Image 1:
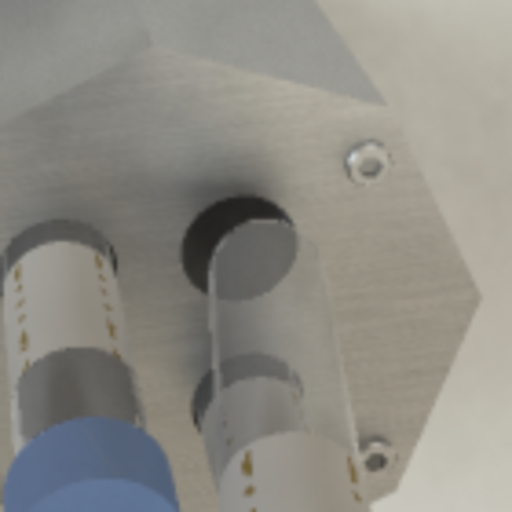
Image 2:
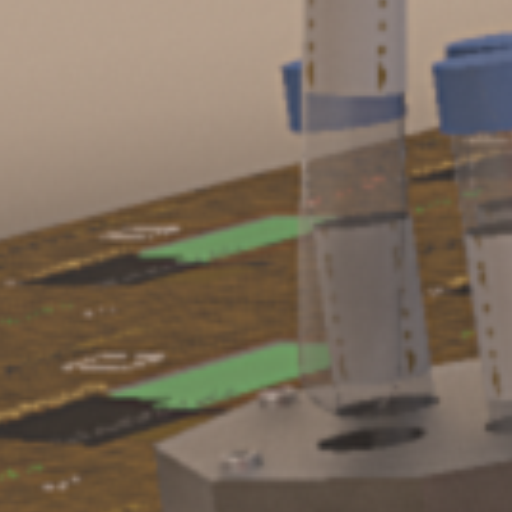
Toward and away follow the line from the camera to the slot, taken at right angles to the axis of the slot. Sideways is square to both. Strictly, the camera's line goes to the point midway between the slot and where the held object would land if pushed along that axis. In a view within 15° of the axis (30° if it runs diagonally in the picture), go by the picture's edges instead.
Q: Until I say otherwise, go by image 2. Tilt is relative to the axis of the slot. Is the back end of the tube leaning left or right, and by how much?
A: Right, 8.5°
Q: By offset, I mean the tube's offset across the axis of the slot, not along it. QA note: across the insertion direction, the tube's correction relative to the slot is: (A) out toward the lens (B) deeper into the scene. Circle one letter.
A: B
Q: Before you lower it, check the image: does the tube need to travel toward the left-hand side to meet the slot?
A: No
